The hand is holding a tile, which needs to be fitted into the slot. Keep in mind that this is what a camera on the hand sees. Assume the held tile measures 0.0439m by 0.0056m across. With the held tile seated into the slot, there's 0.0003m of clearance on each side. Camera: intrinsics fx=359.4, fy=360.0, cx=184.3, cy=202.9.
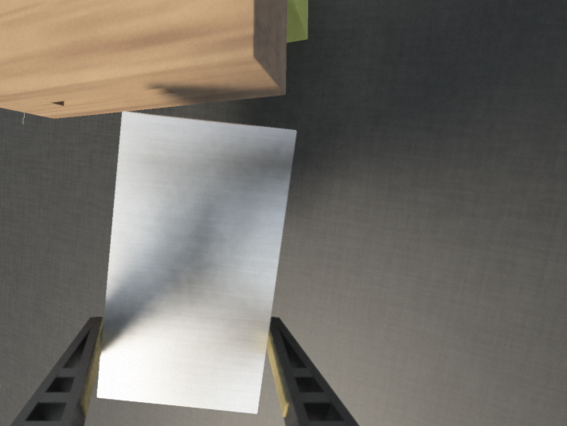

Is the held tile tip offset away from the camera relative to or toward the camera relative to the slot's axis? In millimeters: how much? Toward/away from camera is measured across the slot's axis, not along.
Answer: toward, 24.8 mm
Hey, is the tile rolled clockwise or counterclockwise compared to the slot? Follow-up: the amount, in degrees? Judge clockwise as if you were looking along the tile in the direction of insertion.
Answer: clockwise, 25.9 deg
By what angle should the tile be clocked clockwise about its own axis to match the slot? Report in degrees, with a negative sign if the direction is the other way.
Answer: -25.9
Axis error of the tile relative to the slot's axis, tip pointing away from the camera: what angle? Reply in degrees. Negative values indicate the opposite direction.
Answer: -3.3
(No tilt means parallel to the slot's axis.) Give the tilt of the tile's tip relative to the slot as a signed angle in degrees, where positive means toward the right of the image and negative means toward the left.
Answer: +5.9°
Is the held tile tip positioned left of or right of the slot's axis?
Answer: right
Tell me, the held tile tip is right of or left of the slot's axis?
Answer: right
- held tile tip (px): [209, 121]
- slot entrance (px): [109, 97]
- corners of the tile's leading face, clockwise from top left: [122, 110], [296, 130], [290, 132], [125, 114]
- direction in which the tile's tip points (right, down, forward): [0.11, -0.99, -0.11]
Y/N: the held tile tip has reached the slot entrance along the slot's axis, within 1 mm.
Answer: no
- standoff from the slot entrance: 11.2 mm
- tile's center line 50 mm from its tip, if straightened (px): [208, 312]
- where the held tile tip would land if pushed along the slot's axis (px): [209, 77]
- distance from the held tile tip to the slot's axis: 37.5 mm
